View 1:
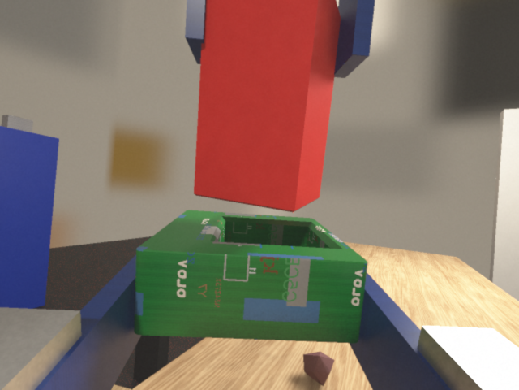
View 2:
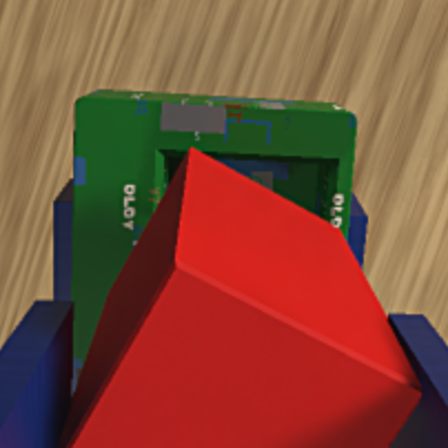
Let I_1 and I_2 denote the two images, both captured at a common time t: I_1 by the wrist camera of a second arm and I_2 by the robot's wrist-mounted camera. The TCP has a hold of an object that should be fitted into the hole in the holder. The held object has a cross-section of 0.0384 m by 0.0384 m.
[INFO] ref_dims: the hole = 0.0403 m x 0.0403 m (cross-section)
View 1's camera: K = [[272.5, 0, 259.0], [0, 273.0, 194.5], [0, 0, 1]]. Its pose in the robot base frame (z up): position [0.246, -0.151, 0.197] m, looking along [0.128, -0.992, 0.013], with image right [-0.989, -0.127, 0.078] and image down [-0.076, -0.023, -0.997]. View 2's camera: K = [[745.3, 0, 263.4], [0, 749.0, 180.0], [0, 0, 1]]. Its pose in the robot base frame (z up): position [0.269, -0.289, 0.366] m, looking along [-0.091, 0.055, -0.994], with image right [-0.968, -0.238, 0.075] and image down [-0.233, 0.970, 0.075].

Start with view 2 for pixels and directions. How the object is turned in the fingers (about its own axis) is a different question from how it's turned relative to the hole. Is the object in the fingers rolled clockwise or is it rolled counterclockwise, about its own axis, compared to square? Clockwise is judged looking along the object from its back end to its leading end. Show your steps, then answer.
Across its leading end, its midline runs from (151, 221) to (293, 295)
Square in the fingers, that would run from (141, 256) to (304, 262)
So it's rolled about 26° clockwise
Answer: Clockwise

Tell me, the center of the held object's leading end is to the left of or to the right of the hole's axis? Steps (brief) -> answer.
Leading end at (223, 259), hole at (243, 243)
Gap along the axis ≈ 13.1 mm
Pushed straight in, it lands at (223, 243)
Its miss has a component of 19.6 px left
Scale that way ≈ 4.07 px/mm
Offset = 19.6 / 4.07 = 4.8 mm
Answer: Left

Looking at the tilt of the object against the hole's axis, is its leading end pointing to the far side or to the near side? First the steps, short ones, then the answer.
If it were straight, the object would be seen about 17° from end-on
It's seen about 20° from end-on
Its back end leans 20 - 17 = 3° to the far side, so its leading end points to the near side
Answer: Near side

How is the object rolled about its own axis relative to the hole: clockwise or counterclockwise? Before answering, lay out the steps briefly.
Across its leading end, its midline runs from (151, 221) to (293, 295)
Matched to the hole, that would run from (141, 256) to (304, 262)
So it's rolled about 26° clockwise
Answer: Clockwise

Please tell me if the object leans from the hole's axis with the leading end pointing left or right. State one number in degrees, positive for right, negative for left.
0
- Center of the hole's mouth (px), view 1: (271, 229)
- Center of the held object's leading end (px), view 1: (262, 197)
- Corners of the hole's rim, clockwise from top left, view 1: (225, 217), (308, 222), (335, 247), (216, 240)
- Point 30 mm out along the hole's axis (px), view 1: (277, 155)
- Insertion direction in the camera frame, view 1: [-0.07, 0.99, 0.10]
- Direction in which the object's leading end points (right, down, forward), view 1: [-0.09, 0.98, 0.15]
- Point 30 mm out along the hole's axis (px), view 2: (247, 282)
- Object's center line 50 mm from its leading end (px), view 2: (228, 363)
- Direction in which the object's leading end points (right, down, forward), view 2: [-0.07, -0.24, 0.97]
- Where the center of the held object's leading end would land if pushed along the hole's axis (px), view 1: (259, 229)
